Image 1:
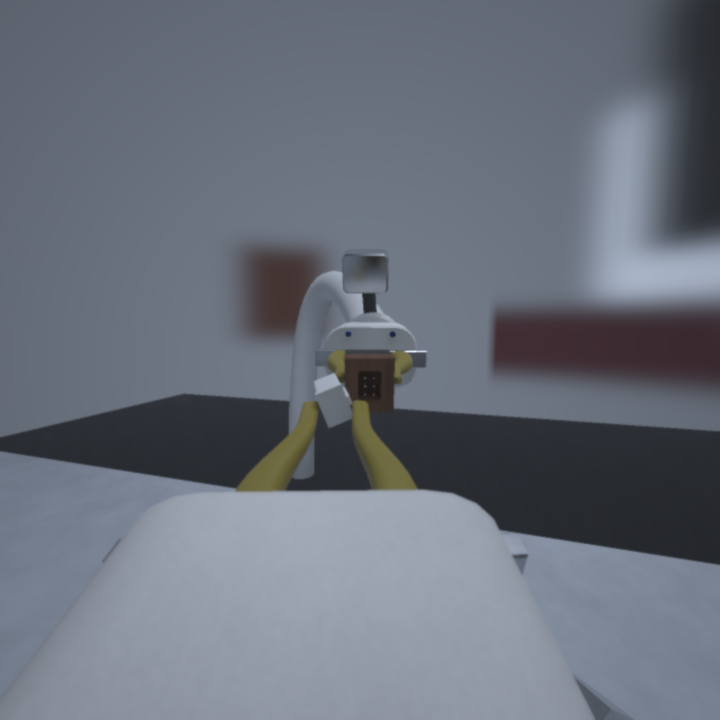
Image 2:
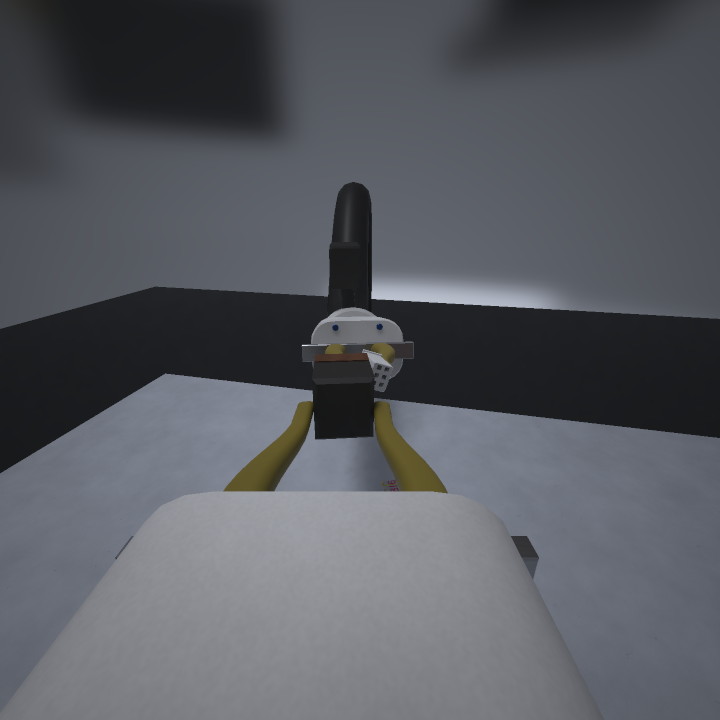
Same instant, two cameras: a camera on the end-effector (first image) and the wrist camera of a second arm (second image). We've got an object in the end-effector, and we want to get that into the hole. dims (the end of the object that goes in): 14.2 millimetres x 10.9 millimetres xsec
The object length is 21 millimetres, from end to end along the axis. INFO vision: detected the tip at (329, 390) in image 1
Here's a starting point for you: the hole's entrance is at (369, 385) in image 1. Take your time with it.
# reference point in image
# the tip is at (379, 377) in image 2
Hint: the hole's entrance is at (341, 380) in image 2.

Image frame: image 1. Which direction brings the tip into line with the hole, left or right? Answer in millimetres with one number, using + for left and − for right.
-19

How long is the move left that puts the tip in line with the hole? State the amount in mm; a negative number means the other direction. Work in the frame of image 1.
-19

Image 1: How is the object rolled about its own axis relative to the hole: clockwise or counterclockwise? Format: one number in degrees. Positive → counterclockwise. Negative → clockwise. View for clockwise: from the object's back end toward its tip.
20

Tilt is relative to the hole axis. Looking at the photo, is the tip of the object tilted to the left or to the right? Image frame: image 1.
To the left.

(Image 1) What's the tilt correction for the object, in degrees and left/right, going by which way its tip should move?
10° right

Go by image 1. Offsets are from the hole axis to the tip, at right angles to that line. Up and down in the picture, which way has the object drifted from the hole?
Down

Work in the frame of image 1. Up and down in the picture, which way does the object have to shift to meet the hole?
Up

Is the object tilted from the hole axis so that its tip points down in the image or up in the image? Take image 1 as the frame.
up

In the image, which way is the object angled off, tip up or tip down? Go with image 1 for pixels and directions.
Tip up

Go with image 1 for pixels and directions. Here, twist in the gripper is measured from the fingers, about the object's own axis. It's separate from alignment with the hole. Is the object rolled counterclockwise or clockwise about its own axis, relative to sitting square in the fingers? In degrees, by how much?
counterclockwise, 20°
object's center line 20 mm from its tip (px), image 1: (334, 405)
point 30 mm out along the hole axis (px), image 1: (373, 404)
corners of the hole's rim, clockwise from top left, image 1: (357, 371), (381, 371), (380, 400), (357, 400)
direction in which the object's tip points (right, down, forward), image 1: [-0.20, -0.21, 0.96]
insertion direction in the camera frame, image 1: [-0.02, -0.16, 0.99]
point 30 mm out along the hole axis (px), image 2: (339, 358)
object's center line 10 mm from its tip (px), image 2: (373, 371)
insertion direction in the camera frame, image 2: [0.08, 0.34, -0.94]
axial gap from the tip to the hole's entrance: 4 mm
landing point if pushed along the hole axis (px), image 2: (381, 380)
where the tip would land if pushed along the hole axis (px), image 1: (329, 388)

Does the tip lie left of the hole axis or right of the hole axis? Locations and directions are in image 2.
right

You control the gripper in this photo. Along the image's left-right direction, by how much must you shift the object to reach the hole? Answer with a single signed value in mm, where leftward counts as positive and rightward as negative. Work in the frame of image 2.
+19 mm
